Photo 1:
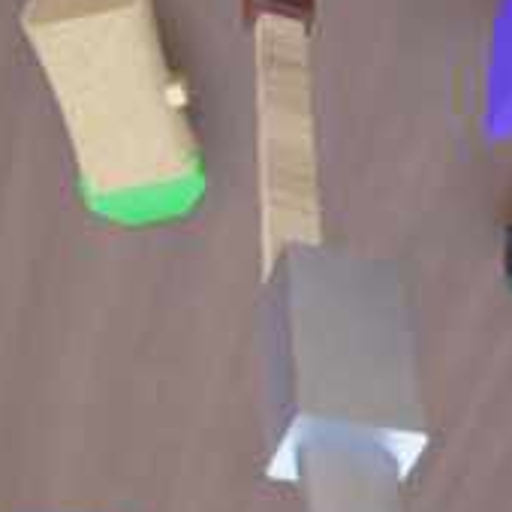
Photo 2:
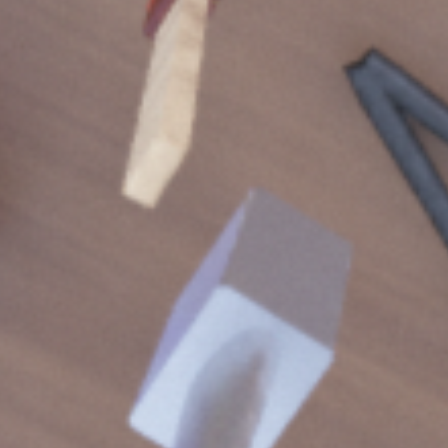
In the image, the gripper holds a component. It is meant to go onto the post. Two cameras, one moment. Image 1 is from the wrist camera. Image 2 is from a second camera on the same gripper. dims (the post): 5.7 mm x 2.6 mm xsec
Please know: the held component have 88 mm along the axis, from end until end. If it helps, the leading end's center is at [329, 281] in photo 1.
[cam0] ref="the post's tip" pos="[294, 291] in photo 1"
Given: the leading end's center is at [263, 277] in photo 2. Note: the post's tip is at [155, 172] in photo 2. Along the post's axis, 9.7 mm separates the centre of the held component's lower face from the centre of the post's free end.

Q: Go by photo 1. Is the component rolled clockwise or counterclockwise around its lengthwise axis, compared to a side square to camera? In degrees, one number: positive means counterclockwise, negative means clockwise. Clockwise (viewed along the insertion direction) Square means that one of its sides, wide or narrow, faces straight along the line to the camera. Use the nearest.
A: -24

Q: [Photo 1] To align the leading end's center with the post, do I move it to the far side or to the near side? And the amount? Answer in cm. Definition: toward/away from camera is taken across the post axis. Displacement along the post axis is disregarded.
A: far side, 0.91 cm

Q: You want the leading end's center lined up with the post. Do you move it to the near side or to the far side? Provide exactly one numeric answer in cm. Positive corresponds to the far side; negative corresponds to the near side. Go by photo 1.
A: 0.91

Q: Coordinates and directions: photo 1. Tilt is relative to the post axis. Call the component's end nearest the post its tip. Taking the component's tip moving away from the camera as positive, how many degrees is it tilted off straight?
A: -5°

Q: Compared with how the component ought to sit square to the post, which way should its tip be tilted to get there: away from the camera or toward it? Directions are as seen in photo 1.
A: Away from the camera

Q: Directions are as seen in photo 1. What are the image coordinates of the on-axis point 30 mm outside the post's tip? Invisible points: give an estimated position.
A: [306, 508]

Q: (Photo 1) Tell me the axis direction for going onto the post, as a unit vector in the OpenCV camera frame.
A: [-0.04, -0.69, 0.72]

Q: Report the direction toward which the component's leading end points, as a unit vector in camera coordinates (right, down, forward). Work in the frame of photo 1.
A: [-0.06, -0.75, 0.65]

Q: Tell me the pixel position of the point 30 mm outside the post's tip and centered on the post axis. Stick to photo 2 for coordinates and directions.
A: [130, 311]

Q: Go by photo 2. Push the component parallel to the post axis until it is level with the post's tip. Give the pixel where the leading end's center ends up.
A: [263, 234]

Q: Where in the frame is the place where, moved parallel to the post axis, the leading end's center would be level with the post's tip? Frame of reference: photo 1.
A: [324, 218]
